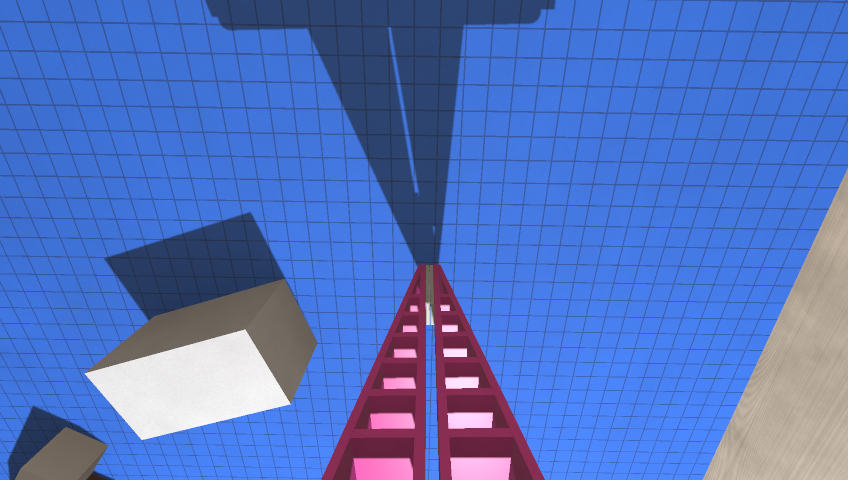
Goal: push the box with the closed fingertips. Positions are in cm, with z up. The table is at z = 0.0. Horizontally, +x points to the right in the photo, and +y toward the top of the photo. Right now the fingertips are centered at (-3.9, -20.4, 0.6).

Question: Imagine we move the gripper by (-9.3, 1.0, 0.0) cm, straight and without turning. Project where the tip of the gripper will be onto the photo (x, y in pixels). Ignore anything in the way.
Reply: (200, 252)

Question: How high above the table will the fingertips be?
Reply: 0.6 cm

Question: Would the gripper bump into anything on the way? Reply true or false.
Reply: false
